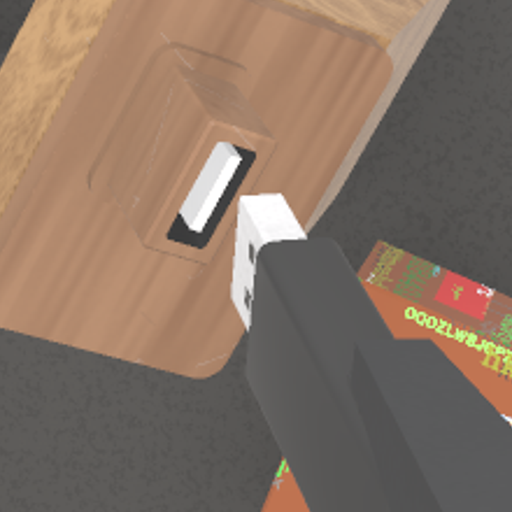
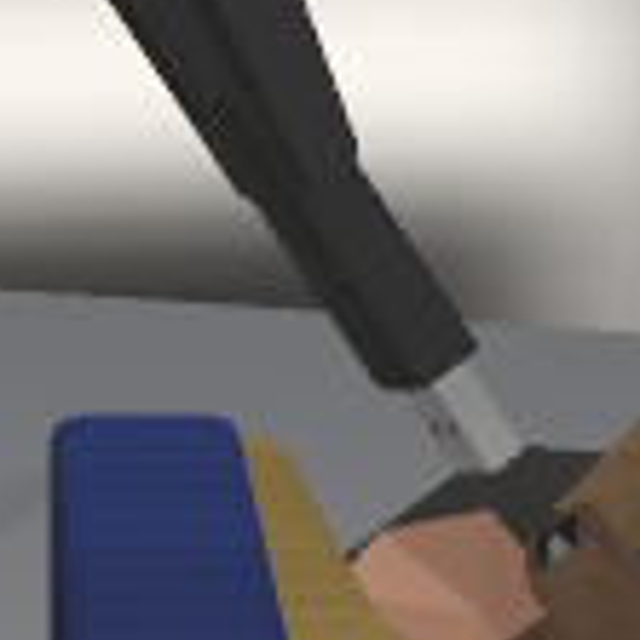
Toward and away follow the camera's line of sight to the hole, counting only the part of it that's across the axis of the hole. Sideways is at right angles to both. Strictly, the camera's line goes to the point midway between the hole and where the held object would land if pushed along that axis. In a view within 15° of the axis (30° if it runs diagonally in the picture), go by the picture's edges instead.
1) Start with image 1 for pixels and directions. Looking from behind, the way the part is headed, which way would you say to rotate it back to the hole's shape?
Clockwise.

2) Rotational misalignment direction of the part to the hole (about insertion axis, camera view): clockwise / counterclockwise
counterclockwise

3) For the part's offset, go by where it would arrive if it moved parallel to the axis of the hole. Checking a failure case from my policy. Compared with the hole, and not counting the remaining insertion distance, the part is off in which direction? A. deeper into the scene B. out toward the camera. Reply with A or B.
B

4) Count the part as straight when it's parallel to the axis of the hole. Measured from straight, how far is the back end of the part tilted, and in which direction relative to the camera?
5°, toward the camera

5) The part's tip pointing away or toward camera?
away

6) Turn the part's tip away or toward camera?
toward

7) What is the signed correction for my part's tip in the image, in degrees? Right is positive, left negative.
-3°

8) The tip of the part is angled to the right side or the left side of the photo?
It is angled to the right side.

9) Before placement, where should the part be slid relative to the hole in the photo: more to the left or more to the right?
It should be slid more to the left.

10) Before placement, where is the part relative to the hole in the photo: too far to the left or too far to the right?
It's too far to the right.
